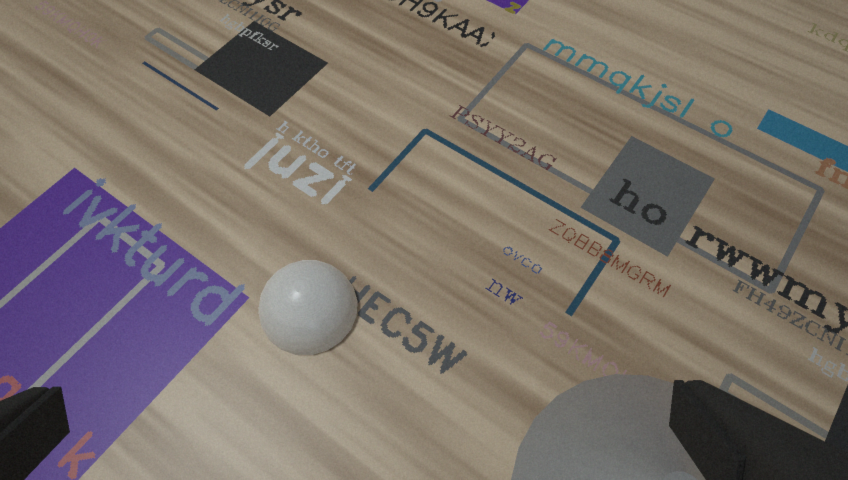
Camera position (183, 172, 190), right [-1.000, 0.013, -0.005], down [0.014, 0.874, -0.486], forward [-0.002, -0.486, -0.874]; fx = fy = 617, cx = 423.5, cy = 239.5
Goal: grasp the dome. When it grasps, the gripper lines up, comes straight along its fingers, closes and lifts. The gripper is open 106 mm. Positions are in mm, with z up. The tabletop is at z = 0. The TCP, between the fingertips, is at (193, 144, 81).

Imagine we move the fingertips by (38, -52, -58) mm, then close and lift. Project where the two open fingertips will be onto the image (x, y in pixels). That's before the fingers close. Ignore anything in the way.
(84, 281) and (439, 277)

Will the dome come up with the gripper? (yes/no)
no

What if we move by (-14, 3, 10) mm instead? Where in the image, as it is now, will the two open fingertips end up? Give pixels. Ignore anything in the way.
(120, 410) and (785, 403)

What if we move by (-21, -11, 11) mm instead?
(177, 326) and (808, 319)

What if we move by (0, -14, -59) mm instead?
(191, 410) and (585, 406)
